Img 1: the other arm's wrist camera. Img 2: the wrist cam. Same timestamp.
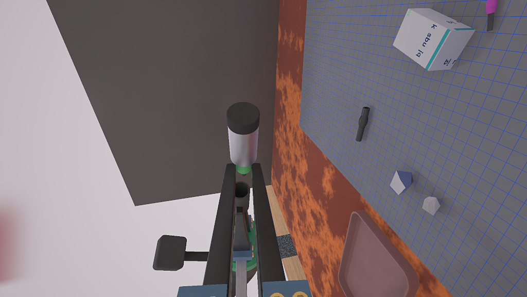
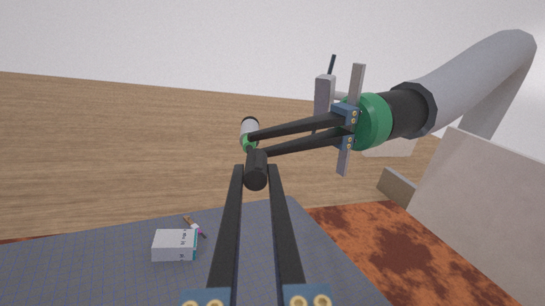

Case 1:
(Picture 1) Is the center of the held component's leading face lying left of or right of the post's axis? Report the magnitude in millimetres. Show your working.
Leading end at (240, 189), post at (243, 174)
Gap along the axis ≈ 14.0 mm
Pushed straight on, it lands at (239, 181)
Its miss has a component of 4.1 px left
Scale that way ≈ 1.24 px/mm
Offset = 4.1 / 1.24 = 3.3 mm
Answer: 3.3 mm left

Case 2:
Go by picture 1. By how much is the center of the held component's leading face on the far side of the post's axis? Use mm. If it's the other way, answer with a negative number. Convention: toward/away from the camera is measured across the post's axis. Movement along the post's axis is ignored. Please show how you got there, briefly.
Picture 1: leading end at (240, 189), post at (243, 174)
Picture 2: leading end at (257, 157), post at (249, 153)
Let g be the gap along the axis, d the offset away from picture 1's camera, and s the offset to the right in picture 1
s ≈ -3.3 mm
In picture 1 it looks 13.1 mm out along the axis: 0.51 g - 0.86 d - 0.01 s = 13.1
In picture 2 it looks 6.7 mm across the axis (right is positive): -1.0 d + 0.04 s = 6.7
Solving: g = 14.1 mm, d = -6.8 mm
Answer: -6.8

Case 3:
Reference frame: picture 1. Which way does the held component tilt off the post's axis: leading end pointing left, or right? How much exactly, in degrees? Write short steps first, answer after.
Leading end at (240, 189)
30 mm back along its center line: (240, 203)
If it were straight, that would be at (240, 204)
The difference has a component of 0.4 px left
At about 1.06 px/mm, that's 0.4 / 1.06 = 0.4 mm
Its back end leans asin(0.4 / 30) = 1° that way, so its leading end points right
Answer: 1 degree right
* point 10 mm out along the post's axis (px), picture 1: (243, 180)
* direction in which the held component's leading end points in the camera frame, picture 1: [0.07, -0.56, -0.82]
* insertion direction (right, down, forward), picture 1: [0.06, -0.60, -0.80]
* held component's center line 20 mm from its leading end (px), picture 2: (256, 169)
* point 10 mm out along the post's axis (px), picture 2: (248, 158)
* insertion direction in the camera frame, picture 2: [-0.06, -0.46, 0.89]
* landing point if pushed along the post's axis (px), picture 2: (256, 149)

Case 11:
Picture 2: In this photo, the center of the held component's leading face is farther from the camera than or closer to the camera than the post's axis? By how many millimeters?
3.3 mm closer

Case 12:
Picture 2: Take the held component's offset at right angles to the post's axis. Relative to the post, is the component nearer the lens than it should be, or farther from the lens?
Nearer

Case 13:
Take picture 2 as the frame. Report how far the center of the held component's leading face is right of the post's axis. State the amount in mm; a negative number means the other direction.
6.8

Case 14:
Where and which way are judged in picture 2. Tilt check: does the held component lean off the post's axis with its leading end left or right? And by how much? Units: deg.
3 degrees right
